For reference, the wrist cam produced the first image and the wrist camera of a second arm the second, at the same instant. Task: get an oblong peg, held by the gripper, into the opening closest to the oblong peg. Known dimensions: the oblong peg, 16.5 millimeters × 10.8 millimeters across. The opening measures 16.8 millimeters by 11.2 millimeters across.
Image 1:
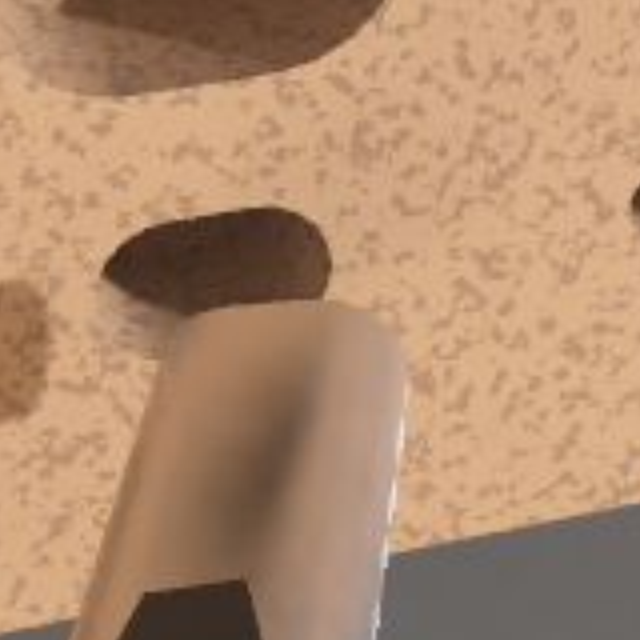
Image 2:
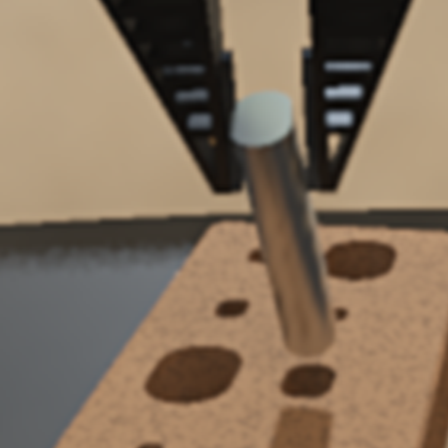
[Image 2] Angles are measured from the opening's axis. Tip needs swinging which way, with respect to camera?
Toward the camera.

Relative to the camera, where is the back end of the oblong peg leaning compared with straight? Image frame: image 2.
Toward the camera

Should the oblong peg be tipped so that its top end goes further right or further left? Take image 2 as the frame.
right

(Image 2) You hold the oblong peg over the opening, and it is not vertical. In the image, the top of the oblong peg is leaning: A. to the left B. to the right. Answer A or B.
A

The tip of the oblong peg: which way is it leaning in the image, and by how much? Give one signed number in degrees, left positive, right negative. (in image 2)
-8°

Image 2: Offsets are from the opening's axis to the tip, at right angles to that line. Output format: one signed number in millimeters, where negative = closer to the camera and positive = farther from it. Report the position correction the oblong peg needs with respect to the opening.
-1.9

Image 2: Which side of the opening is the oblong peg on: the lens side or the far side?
the far side

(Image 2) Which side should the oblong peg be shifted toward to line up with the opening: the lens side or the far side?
the lens side

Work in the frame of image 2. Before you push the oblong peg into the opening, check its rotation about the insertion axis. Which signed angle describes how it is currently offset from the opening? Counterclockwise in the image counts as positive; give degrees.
+8°

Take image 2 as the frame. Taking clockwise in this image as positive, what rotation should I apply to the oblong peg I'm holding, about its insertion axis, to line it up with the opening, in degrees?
+8°

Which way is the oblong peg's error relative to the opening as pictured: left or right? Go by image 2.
Right

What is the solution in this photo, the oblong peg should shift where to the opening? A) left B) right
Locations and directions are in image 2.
A

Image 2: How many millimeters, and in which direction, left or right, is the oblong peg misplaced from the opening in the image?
0.6 mm, right
